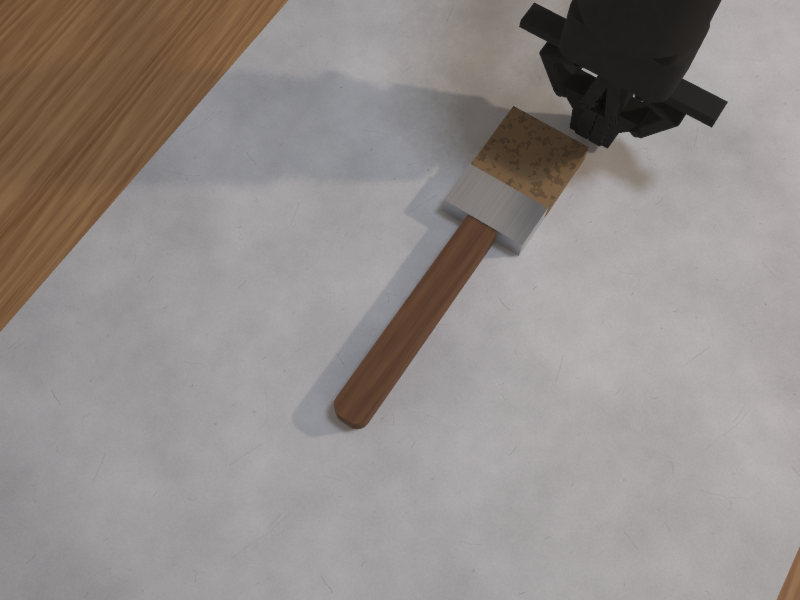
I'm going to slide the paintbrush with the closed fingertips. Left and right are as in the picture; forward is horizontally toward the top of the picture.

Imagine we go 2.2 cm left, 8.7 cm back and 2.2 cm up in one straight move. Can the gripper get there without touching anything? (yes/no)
no
